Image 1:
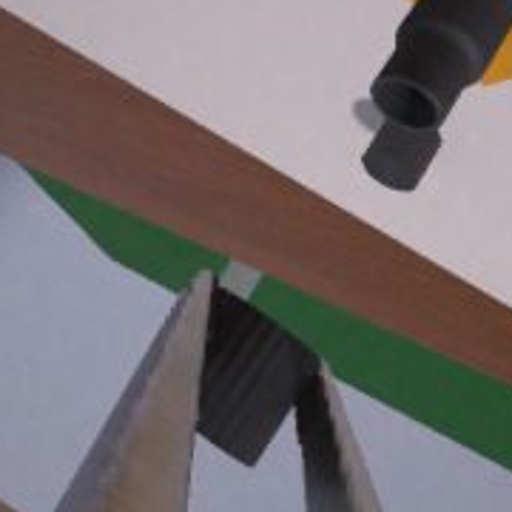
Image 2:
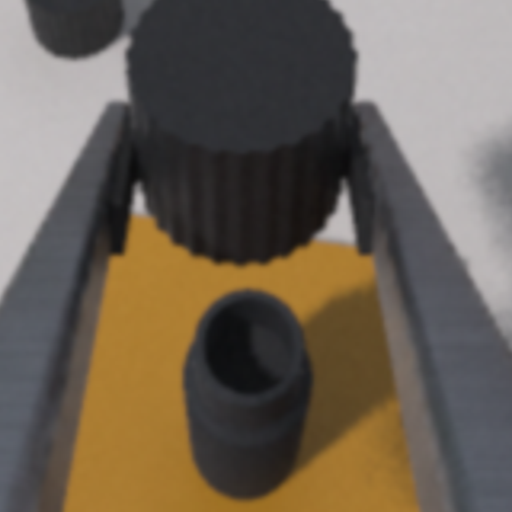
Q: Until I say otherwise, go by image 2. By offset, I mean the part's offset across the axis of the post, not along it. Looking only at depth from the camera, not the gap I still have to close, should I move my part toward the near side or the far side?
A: Toward the near side.
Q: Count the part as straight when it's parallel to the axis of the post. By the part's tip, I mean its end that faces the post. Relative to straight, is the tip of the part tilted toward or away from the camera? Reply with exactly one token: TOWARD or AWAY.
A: TOWARD
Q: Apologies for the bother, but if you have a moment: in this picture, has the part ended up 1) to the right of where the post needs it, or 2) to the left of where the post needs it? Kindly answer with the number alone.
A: 2
